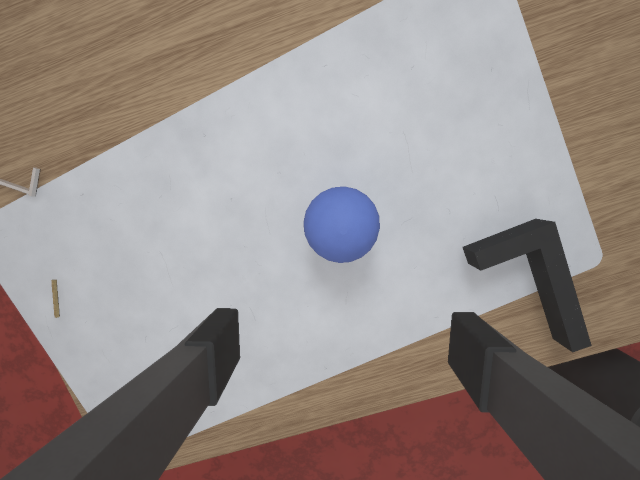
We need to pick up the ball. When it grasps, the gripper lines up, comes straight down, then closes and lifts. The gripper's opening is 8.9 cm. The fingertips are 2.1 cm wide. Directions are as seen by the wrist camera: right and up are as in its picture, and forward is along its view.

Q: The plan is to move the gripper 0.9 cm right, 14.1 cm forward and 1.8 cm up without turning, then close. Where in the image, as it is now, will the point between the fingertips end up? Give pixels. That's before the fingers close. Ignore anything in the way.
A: (341, 266)

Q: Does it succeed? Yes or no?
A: No

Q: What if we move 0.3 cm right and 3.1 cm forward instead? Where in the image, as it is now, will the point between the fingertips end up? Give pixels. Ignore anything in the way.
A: (344, 317)

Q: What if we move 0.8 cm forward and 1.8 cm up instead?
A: (342, 289)

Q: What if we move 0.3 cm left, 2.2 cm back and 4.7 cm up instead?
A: (339, 222)

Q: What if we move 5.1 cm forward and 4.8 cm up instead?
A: (336, 228)
